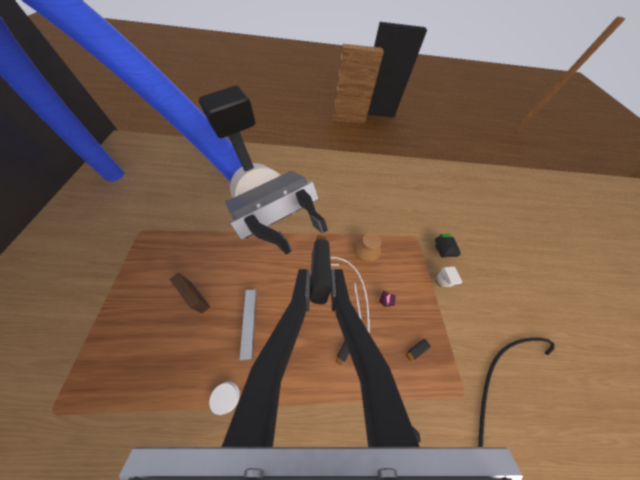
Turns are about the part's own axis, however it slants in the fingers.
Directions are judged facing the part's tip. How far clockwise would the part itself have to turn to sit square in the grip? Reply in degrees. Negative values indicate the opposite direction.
12
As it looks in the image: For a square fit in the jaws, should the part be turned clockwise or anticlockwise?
Anticlockwise
